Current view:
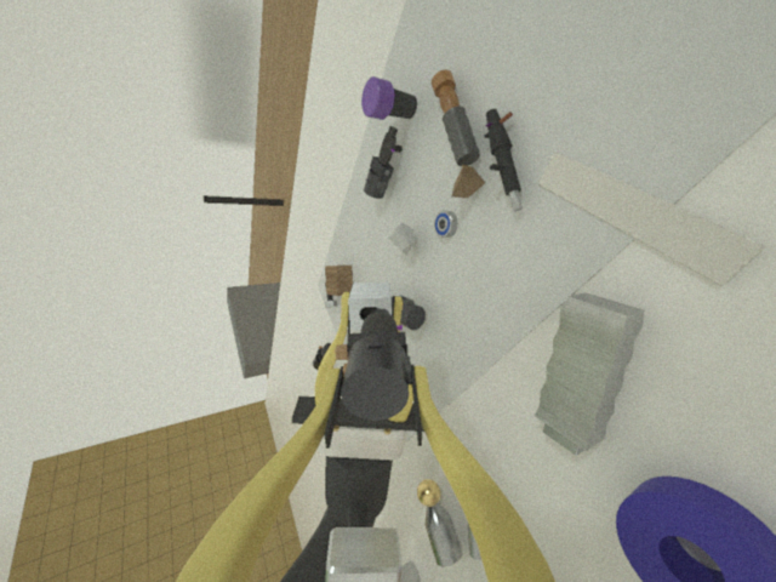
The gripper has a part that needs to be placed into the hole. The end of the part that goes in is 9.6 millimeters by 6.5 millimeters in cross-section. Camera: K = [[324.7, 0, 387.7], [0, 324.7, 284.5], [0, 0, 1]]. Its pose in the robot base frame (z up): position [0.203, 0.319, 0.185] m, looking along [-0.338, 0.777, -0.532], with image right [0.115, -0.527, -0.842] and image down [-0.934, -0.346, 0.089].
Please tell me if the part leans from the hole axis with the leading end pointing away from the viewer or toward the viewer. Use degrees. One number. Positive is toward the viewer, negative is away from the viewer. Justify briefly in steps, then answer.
If it were straight, the part would be seen about 25° from end-on
It's seen about 25° from end-on
Its tail end leans 25 - 25 = 0°
Final answer: 0

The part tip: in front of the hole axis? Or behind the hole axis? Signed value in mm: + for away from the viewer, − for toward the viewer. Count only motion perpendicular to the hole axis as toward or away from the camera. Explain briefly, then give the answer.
Leading end at (380, 313), hole at (370, 314)
Gap along the axis ≈ 0.2 mm
Pushed straight in, it lands at (380, 313)
Its miss has a component of 1.4 px toward the viewer
Scale that way ≈ 1.74 px/mm
Offset = 1.4 / 1.74 = 0.8 mm
Final answer: -0.8

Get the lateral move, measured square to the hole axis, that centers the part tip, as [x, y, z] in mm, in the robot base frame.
[-0.9, 2.7, 4.3]

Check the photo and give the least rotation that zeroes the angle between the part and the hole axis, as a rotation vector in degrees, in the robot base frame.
[0, 0, 0]

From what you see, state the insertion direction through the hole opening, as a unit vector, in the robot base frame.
[0.00, 0.85, -0.53]

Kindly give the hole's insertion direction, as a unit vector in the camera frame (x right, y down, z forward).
[0.00, -0.34, 0.94]

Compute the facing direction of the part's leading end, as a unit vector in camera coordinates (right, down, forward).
[0.00, -0.34, 0.94]

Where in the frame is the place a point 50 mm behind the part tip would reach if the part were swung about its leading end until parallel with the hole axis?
(376, 370)
